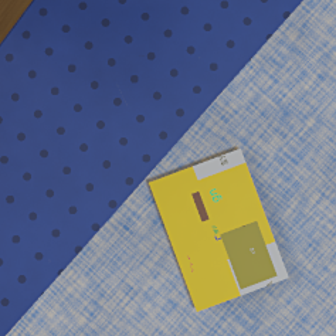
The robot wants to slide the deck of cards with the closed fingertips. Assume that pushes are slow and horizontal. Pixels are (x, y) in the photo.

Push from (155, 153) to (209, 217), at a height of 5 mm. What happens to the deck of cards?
It slides along with almost no turn.
